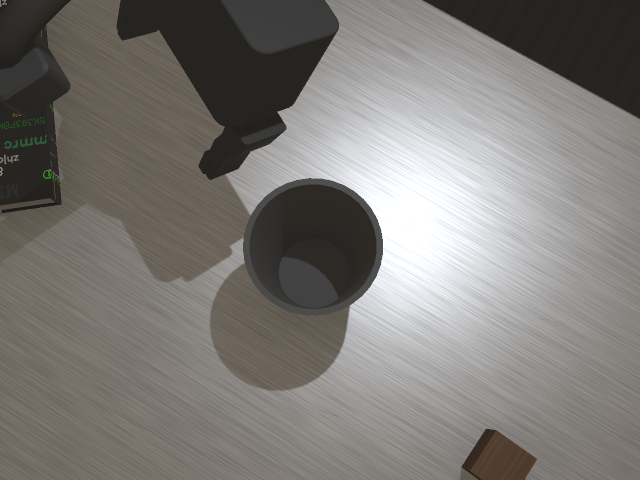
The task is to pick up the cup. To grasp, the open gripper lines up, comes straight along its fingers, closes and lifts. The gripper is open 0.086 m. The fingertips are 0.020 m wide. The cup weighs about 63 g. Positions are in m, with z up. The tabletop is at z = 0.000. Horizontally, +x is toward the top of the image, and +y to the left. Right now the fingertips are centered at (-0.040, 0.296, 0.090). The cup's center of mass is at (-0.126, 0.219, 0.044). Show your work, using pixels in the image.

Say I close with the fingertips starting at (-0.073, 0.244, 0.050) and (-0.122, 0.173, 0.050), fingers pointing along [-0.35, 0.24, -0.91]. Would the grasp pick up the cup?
Open fingertips: (272, 172) and (391, 252)
Their height above the table: 0.050 m
Way in: clear.
The fingers overlap it by 0.040 m from their tips.
They meet a corner or a slope.
That's too steep for friction to hold.
Answer: No
